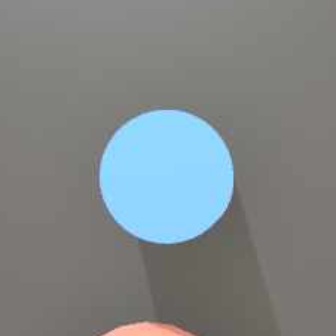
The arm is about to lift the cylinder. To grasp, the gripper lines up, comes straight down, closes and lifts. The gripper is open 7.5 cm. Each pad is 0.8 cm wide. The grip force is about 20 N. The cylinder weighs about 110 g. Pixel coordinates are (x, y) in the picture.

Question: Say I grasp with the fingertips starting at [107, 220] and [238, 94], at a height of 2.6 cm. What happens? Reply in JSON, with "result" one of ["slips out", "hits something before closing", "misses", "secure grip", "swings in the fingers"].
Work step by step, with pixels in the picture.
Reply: Way in: clear.
The fingers overlap it by 4.0 cm from their tips.
Width at the pads: 4.7 cm
Once gripped, the pads press on it about 5° from head-on.
Weight: about 110 g
Center of mass: [173, 179], 0.8 cm horizontally from the middle of where it's gripped
The pads can hold that.
Answer: {"result": "secure grip"}
